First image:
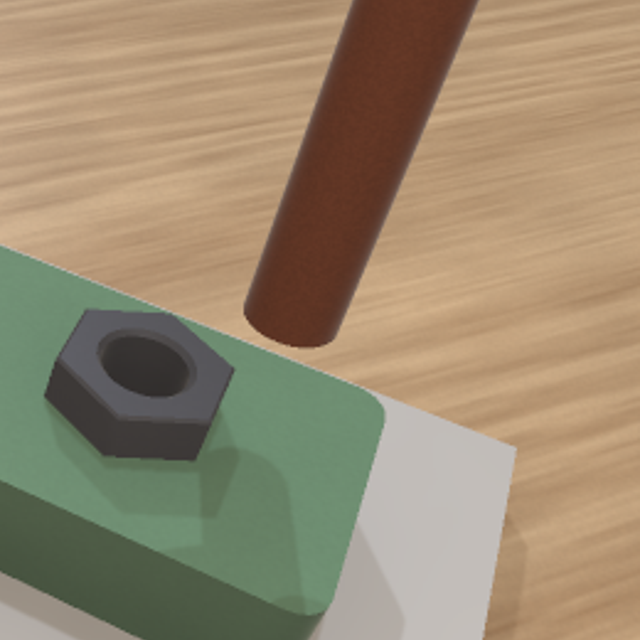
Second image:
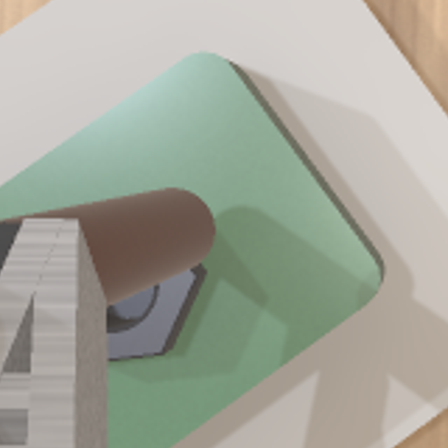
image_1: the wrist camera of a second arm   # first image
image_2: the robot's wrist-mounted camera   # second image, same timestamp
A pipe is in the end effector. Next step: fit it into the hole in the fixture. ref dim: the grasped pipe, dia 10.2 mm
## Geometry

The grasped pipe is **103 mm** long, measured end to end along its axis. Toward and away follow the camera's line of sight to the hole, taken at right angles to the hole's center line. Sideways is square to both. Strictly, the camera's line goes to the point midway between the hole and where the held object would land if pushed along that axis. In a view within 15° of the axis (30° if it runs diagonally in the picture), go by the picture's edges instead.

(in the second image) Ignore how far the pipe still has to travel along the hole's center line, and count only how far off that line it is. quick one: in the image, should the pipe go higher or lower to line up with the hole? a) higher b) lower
b

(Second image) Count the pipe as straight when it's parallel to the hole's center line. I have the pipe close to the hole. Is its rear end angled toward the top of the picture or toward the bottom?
Bottom

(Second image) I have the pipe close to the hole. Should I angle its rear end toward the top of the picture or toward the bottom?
Top

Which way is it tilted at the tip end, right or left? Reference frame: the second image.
right

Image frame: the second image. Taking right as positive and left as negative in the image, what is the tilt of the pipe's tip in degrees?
2°

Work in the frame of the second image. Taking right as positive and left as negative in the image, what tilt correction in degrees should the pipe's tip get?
-2°

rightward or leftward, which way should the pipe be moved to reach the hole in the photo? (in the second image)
leftward

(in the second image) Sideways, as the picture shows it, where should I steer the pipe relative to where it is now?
Further left
